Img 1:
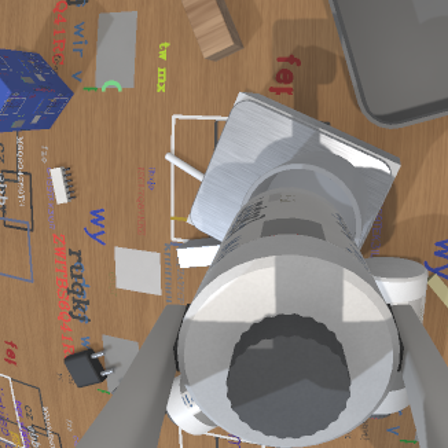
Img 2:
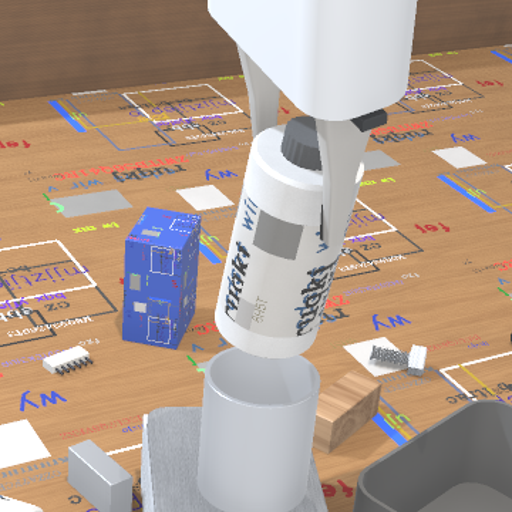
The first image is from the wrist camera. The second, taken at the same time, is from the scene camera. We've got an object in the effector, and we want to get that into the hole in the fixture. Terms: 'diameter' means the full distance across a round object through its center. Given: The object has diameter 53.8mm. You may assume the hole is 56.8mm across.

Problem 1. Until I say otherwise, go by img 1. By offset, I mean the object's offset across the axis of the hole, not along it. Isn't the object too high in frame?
No
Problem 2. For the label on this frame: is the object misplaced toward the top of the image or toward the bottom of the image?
Bottom
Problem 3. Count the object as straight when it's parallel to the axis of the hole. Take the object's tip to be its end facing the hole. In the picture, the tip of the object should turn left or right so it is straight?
right
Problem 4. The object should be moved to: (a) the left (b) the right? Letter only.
a
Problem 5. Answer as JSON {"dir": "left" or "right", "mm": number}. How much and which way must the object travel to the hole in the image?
{"dir": "left", "mm": 1.2}
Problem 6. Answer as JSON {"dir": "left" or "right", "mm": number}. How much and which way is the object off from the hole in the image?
{"dir": "right", "mm": 1.2}
